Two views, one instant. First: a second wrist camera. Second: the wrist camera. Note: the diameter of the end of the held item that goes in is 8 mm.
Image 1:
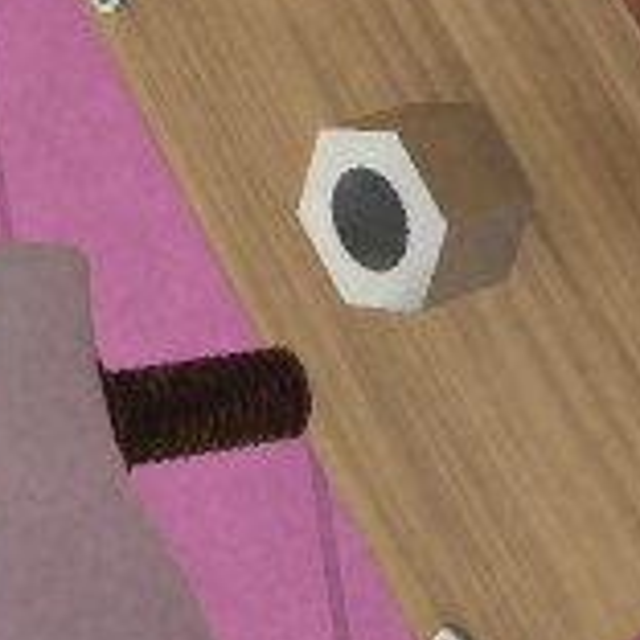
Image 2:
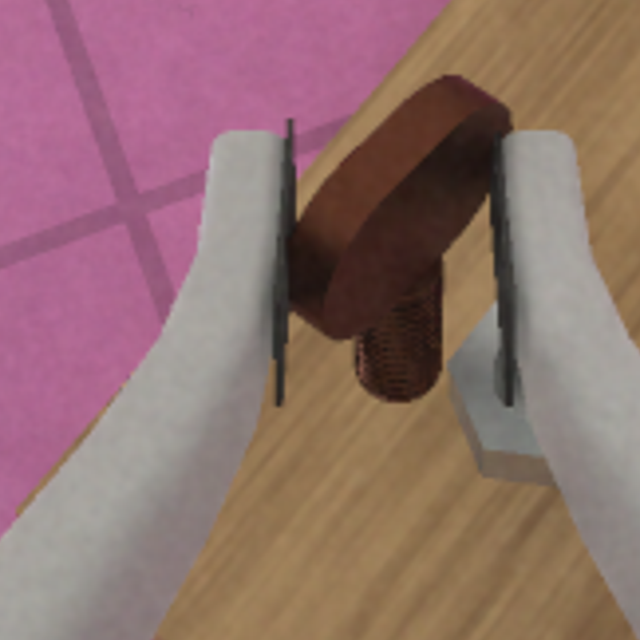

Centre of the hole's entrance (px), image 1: (369,219)
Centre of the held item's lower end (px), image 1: (288,392)
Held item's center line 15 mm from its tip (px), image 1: (125,418)
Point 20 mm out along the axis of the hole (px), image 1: (186,281)
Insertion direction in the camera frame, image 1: [0.80, -0.21, 0.56]
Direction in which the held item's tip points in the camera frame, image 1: [0.92, -0.09, 0.39]
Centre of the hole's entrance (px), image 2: (540,374)
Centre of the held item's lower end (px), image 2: (397,366)
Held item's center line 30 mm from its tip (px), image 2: (397,171)
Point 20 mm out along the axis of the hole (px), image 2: (547,307)
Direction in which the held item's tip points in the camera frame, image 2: [0.00, 0.67, 0.74]
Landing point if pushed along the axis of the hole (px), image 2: (400,393)
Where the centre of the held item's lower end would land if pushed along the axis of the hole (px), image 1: (362,363)

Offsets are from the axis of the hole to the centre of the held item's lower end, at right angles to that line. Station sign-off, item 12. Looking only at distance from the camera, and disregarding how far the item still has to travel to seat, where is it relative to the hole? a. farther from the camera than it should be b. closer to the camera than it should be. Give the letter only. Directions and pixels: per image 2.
b

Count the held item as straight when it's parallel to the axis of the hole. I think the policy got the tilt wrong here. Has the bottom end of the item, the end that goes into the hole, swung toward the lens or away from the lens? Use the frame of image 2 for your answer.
toward

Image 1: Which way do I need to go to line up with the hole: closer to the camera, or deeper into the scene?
Closer to the camera.

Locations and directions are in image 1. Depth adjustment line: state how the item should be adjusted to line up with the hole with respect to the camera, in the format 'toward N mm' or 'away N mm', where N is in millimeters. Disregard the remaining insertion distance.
toward 7 mm
